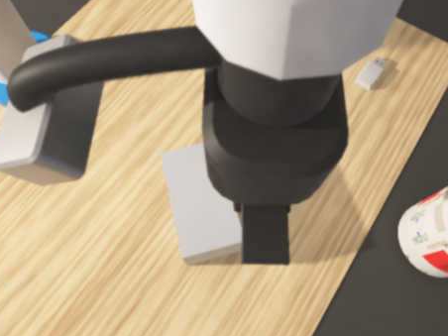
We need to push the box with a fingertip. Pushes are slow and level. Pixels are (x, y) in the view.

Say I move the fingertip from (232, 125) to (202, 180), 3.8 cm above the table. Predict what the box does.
It slides, and turns counterclockwise by about 30° (seen from above).
